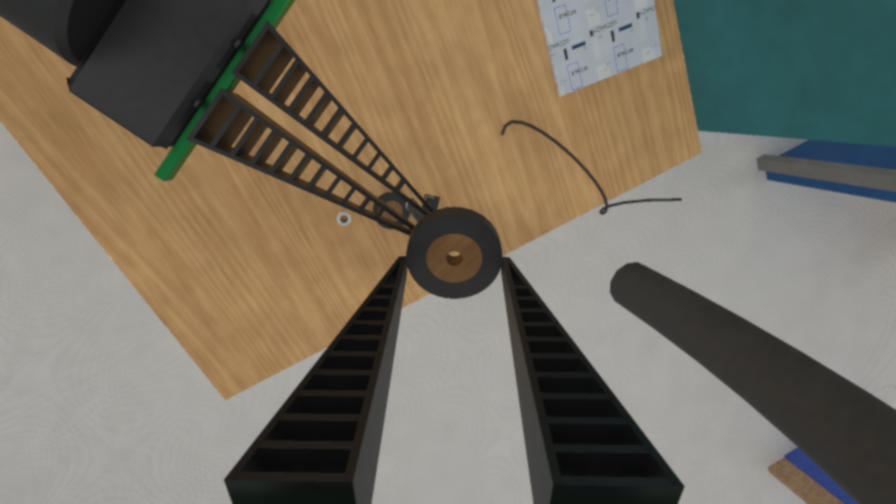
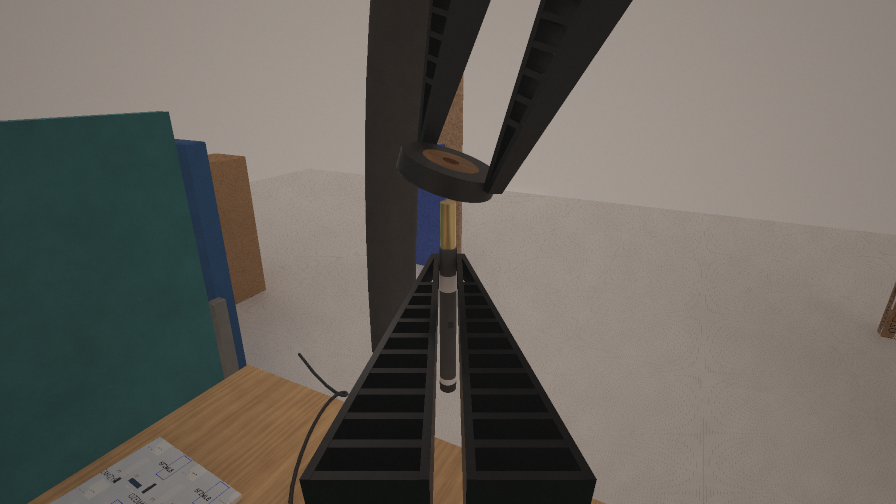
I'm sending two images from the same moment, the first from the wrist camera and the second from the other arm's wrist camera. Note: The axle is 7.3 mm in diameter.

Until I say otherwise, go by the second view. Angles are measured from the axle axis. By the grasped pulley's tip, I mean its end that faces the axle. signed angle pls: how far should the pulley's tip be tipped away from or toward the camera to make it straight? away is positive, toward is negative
-6°
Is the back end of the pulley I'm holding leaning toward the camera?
Yes.
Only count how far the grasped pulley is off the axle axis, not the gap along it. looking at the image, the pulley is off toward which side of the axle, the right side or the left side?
the left side
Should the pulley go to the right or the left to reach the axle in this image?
The right
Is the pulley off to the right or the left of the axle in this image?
The left
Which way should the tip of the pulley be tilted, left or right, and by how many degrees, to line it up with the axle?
Right, 18 degrees
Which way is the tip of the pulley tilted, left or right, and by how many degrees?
Left, 18 degrees
